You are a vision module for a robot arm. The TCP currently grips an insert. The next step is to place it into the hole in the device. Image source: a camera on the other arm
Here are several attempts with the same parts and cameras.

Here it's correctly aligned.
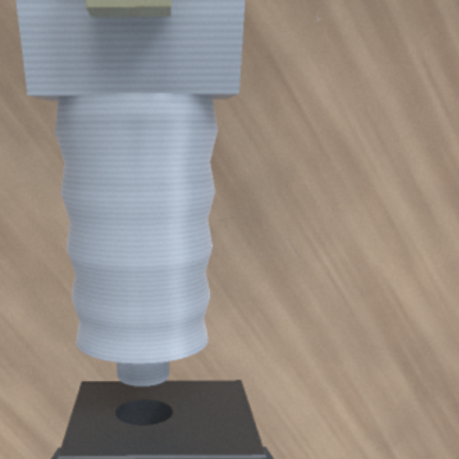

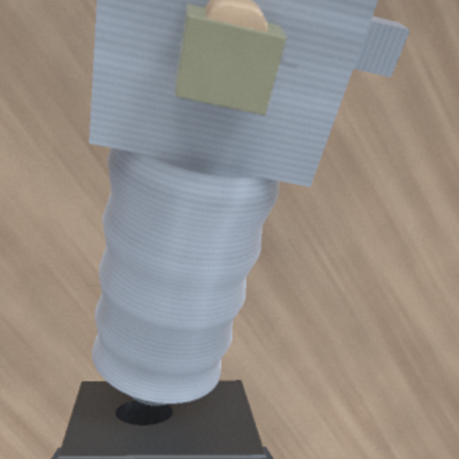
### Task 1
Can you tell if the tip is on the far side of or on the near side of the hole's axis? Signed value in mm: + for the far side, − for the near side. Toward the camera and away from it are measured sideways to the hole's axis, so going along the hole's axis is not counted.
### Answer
0.6

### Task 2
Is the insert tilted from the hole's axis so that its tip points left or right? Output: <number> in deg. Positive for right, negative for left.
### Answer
-9

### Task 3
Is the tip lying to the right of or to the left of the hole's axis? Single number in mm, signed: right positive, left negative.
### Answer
1.4

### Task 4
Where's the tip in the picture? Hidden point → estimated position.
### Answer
(151, 388)

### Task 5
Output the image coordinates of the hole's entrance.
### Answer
(144, 411)

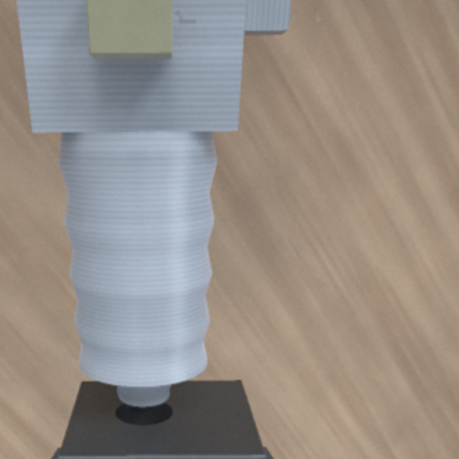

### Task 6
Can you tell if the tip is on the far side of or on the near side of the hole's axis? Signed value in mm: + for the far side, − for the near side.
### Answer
-0.1

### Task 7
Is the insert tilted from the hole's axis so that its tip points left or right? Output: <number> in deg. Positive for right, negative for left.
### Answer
0

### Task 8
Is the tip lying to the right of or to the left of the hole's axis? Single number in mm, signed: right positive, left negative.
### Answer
0.1

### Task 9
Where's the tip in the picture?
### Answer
(144, 395)

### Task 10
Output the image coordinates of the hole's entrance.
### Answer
(144, 411)
